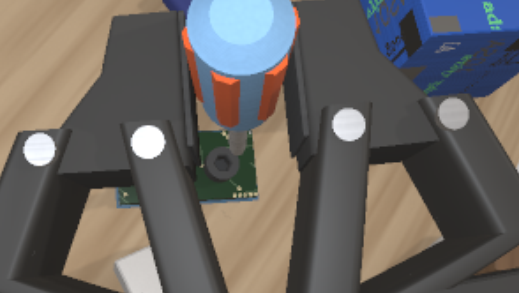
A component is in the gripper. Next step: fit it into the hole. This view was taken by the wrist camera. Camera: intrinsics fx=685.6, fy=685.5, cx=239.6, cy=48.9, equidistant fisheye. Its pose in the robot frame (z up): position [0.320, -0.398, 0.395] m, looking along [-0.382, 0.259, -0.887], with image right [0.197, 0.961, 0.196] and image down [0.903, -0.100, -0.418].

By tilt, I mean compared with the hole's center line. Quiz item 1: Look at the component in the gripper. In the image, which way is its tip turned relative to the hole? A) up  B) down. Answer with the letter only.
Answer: A
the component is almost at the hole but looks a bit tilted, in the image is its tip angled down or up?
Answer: its tip is angled up.
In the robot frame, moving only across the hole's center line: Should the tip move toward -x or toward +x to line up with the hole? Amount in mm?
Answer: 0.0 mm
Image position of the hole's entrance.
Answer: [223, 162]
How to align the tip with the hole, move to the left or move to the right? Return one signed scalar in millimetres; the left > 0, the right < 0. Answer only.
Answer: 0.0
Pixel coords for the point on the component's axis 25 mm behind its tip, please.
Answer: [237, 132]
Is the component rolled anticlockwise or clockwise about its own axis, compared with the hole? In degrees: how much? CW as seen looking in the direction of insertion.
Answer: Hard to tell from this view: somewhere between 17 degrees clockwise and 12 degrees anticlockwise. A closer look or another angle would help.
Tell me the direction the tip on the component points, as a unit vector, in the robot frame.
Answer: [-0.10, 0.21, -0.97]
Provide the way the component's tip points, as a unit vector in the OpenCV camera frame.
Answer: [-0.01, 0.29, 0.96]
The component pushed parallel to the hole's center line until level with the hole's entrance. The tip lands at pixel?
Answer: [223, 162]
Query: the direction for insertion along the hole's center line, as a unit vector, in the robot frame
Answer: [-0.08, 0.01, -1.00]
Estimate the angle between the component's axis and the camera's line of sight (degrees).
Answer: 9
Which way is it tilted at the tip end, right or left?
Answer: right
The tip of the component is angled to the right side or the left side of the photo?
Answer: It is angled to the right side.
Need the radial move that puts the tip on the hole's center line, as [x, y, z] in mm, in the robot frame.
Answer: [0.0, 0.0, 0.0]
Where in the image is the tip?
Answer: [237, 148]
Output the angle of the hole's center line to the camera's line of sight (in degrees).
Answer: 15
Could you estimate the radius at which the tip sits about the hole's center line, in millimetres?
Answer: 0.0
